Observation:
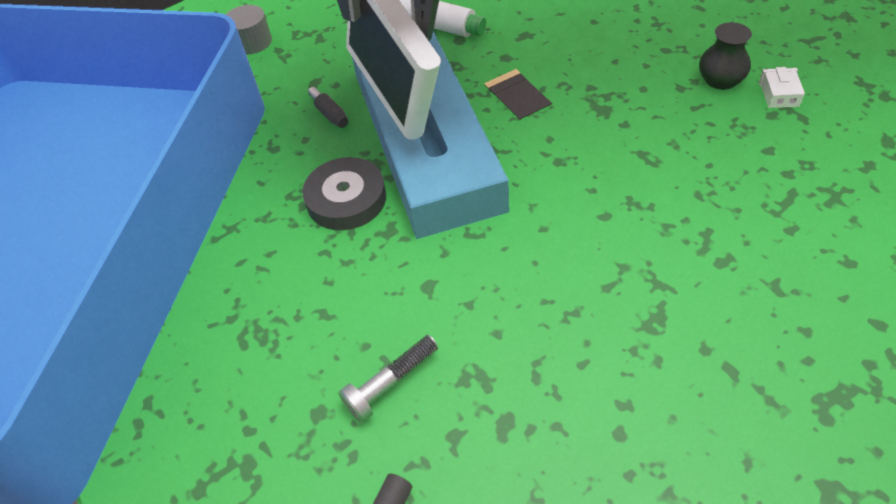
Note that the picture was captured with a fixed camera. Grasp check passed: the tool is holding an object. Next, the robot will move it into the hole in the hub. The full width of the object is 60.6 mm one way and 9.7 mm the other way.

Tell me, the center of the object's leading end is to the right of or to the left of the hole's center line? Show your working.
Leading end at (384, 88), hole at (420, 113)
Gap along the axis ≈ 20.1 mm
Pushed straight in, it lands at (390, 120)
Its miss has a component of 31.3 px to the left
Scale that way ≈ 2.08 px/mm
Offset = 31.3 / 2.08 = 15.0 mm
Final answer: Left
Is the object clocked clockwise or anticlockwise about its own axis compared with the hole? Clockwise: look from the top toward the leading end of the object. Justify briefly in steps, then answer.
Across its leading end, its midline runs from (374, 91) to (393, 84)
Matched to the hole, that would run from (373, 89) to (394, 86)
So it's rolled about 15° anticlockwise
Final answer: Anticlockwise
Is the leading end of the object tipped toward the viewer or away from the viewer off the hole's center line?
Away
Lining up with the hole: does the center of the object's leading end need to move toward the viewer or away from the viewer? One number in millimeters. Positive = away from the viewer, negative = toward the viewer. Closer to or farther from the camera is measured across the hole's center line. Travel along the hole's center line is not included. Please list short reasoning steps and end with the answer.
Leading end at (384, 88), hole at (420, 113)
Gap along the axis ≈ 20.1 mm
Pushed straight in, it lands at (390, 120)
Its miss has a component of 1.9 px toward the viewer
Scale that way ≈ 1.4 px/mm
Offset = 1.9 / 1.4 = 1.4 mm
Final answer: 1.4
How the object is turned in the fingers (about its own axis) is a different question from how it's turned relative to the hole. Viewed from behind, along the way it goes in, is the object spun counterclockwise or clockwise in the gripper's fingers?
clockwise
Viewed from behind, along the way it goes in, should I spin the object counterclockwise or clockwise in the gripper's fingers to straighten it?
counterclockwise
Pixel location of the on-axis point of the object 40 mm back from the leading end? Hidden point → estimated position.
(392, 27)
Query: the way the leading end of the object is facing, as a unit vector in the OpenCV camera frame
[-0.17, 0.43, 0.89]
